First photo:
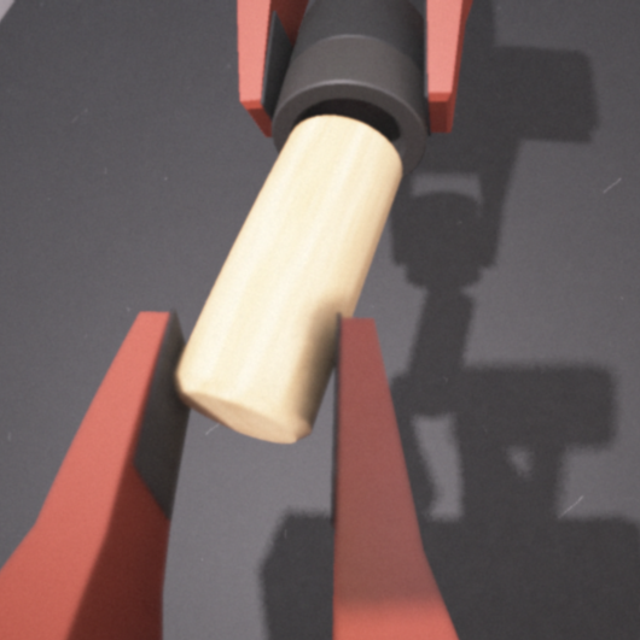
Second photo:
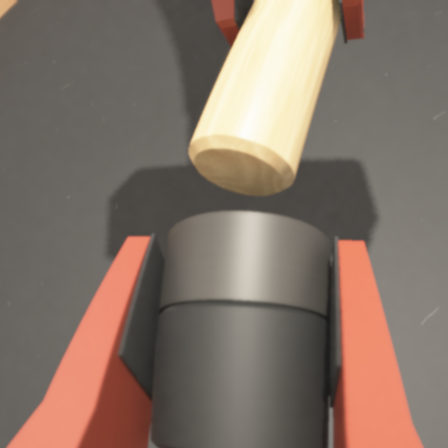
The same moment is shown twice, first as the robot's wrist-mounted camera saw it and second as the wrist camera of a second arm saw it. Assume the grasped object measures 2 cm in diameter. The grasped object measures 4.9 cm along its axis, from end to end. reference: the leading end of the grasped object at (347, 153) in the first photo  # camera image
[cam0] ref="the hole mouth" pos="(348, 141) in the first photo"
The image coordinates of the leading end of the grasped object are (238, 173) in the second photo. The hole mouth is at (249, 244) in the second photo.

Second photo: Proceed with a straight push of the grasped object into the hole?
No. Tilt the grasped object's rear end 11° left and 3° away from the camera, pivoting on its tip. Move the grasped object 3.2 mm right and 7.0 mm away from the camera. Then slide it straight in.
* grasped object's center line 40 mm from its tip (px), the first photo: (260, 360)
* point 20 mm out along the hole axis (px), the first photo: (336, 221)
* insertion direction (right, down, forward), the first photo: [0.10, -0.91, 0.41]
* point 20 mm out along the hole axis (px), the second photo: (256, 152)
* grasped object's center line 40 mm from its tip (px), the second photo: (292, 25)
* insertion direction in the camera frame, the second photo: [-0.02, 0.96, -0.29]
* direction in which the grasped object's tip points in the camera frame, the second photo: [-0.22, 0.94, -0.27]
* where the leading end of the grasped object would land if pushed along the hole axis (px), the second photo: (232, 228)
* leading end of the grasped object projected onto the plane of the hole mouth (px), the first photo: (353, 113)
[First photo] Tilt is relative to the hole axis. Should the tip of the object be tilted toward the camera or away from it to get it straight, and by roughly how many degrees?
Away from the camera, 2°
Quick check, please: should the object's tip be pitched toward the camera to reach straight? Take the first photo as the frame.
No
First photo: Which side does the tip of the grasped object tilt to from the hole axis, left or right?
right
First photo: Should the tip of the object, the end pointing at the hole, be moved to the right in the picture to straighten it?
No
